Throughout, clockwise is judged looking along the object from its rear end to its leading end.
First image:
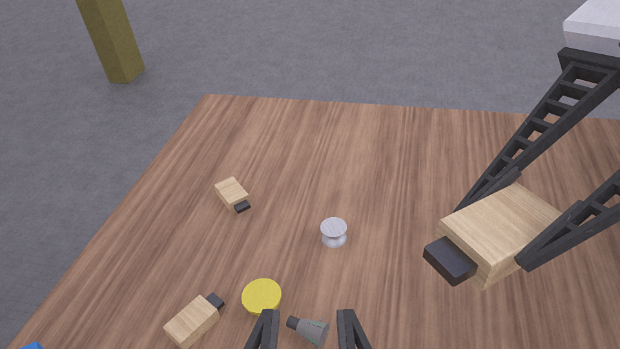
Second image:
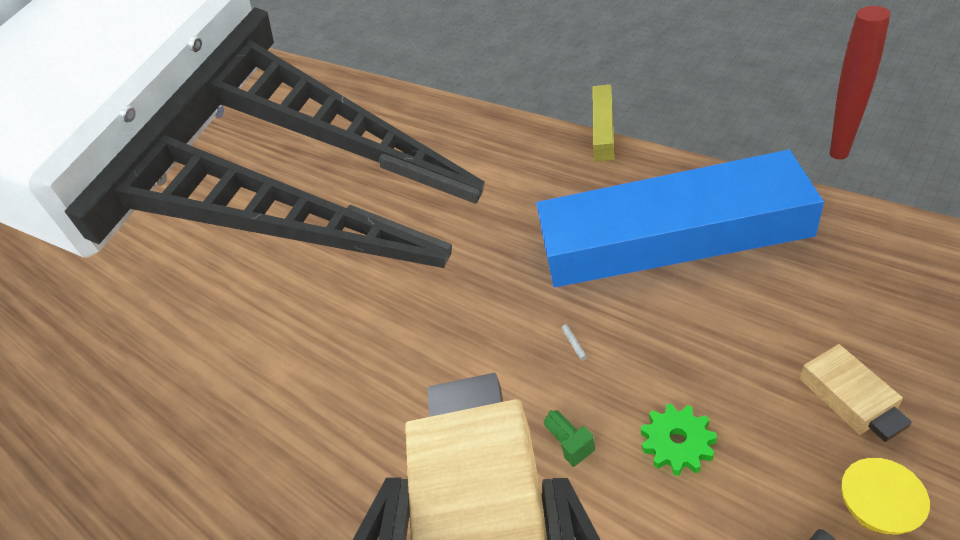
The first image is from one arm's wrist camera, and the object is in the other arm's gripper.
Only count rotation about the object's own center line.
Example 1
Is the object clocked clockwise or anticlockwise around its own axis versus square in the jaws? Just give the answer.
anticlockwise
